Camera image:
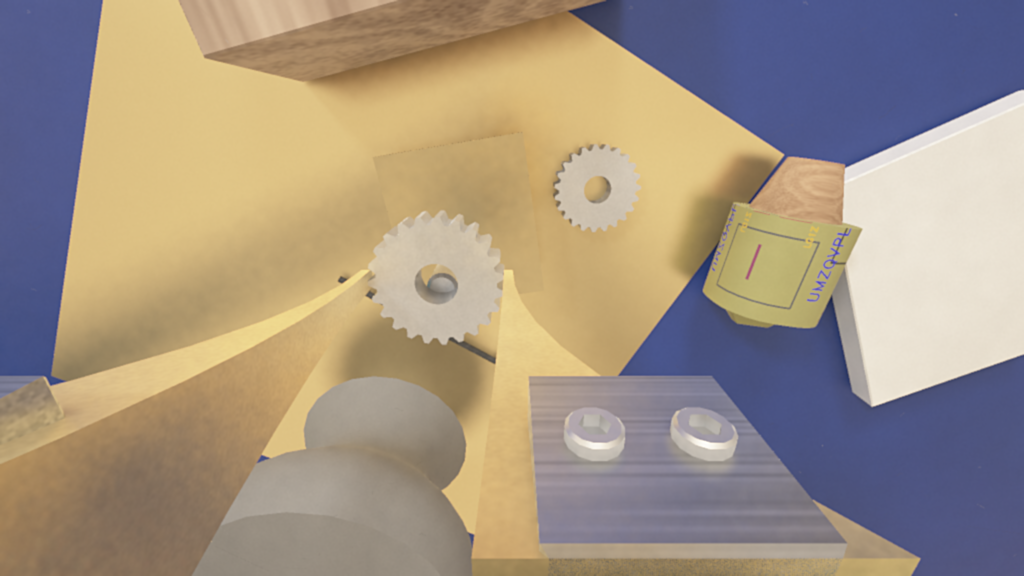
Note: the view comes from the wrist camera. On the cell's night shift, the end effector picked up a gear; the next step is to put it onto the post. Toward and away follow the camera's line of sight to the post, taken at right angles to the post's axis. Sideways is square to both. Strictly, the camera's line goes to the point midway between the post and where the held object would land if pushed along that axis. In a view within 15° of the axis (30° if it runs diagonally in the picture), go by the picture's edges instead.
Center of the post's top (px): (442, 289)
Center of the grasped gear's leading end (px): (441, 273)
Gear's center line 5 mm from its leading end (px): (438, 279)
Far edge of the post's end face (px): (437, 299)
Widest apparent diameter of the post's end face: 25 px
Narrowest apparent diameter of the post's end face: 23 px
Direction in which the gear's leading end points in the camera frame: [0.00, -0.37, 0.93]
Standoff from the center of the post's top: 0.1 mm
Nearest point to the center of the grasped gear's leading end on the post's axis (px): (442, 289)
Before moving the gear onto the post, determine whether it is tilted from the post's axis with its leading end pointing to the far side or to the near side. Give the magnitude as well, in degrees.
0°
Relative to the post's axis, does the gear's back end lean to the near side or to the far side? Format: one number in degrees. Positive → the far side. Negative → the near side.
0
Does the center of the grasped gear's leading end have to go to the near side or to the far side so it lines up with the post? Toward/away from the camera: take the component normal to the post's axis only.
Far side
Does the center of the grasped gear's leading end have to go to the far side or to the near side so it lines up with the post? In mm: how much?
4.4 mm to the far side
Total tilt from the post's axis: 0°
